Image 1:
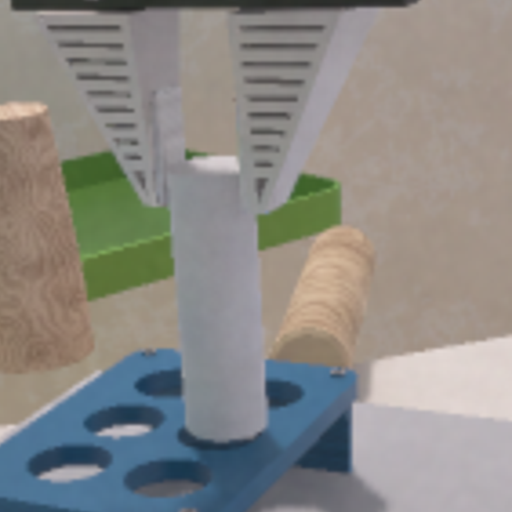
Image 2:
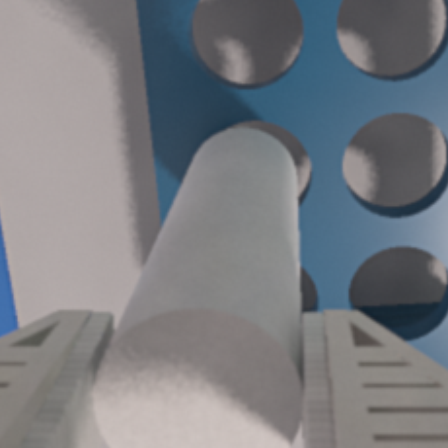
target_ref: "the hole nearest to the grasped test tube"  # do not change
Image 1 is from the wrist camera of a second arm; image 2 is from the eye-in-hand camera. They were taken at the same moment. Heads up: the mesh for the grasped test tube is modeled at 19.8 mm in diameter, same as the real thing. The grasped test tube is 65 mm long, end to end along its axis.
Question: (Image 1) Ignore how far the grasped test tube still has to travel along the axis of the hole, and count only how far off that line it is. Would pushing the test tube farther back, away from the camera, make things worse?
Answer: No

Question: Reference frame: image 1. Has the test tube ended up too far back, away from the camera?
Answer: No
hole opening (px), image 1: (219, 433)
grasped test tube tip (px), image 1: (226, 427)
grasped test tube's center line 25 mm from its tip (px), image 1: (220, 331)
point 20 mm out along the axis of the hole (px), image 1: (214, 357)
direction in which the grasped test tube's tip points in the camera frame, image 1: [0.08, 0.92, 0.38]
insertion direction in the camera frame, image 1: [0.08, 0.92, 0.38]
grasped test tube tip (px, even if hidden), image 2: (243, 177)
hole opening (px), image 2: (256, 174)
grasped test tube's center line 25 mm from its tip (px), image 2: (232, 231)
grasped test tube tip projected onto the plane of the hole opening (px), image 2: (244, 174)
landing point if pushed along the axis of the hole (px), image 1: (227, 434)

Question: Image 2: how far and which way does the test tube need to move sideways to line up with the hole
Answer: 2.3 mm right
